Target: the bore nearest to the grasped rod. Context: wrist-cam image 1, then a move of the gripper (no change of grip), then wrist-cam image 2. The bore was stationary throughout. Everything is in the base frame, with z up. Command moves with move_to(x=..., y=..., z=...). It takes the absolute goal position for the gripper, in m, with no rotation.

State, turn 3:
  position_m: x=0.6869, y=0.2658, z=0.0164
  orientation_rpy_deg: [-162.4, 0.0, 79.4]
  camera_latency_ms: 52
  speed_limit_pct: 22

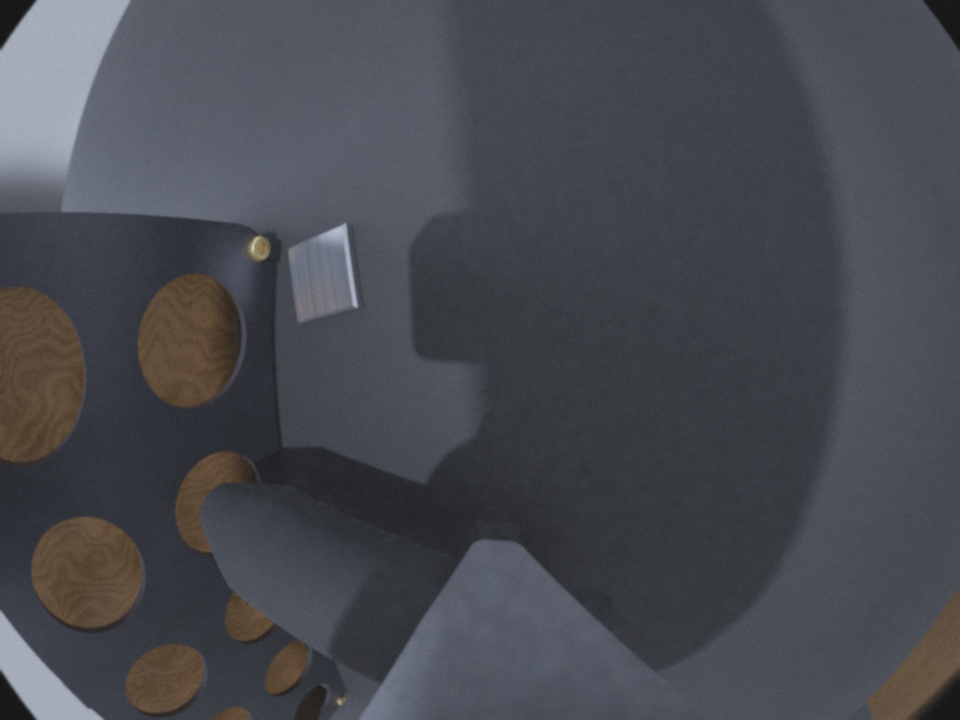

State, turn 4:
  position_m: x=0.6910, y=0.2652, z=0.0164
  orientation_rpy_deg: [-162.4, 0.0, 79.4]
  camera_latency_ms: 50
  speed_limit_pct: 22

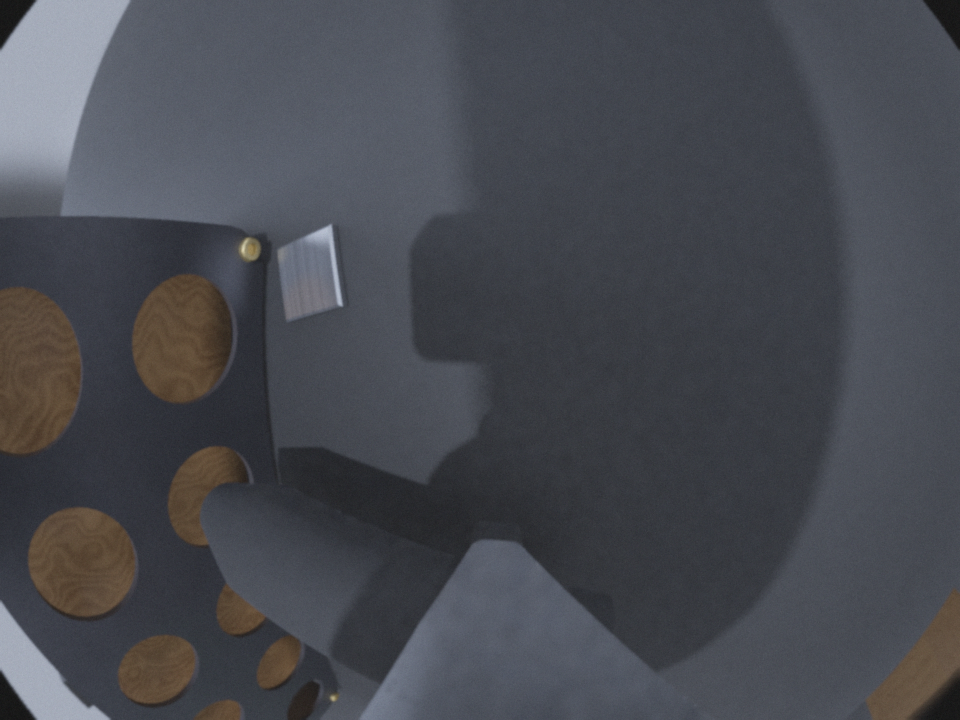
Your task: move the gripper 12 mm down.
move_to(x=0.6910, y=0.2652, z=0.0044)

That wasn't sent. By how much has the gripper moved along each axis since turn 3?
x=0.0041, y=-0.0006, z=0.0000
